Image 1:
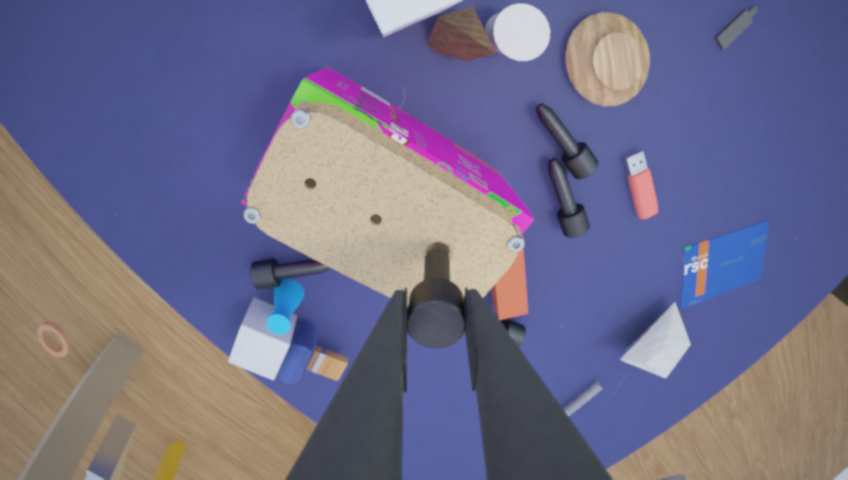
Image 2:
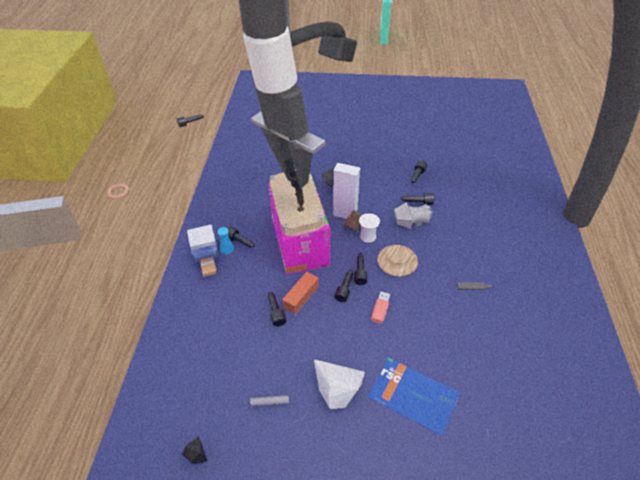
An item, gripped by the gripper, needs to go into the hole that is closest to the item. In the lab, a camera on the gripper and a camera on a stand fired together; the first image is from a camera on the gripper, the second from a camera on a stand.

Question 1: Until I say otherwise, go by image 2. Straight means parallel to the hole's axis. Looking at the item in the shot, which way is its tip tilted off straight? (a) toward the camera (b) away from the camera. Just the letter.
a

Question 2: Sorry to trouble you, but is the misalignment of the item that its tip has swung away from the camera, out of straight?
No

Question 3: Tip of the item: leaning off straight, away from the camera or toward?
Toward

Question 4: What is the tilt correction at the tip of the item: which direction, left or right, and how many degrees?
Right, 2.3°

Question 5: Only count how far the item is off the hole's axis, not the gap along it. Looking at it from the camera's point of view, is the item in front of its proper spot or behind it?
behind

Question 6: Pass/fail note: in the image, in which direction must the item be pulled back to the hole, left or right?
Left
